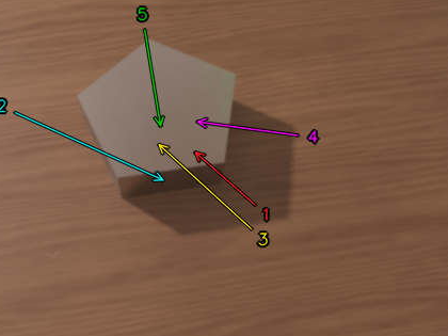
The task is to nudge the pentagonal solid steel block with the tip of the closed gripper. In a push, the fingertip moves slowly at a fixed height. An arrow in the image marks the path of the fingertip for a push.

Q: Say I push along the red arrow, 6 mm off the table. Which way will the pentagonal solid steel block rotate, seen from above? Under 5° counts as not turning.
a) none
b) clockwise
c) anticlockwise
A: a
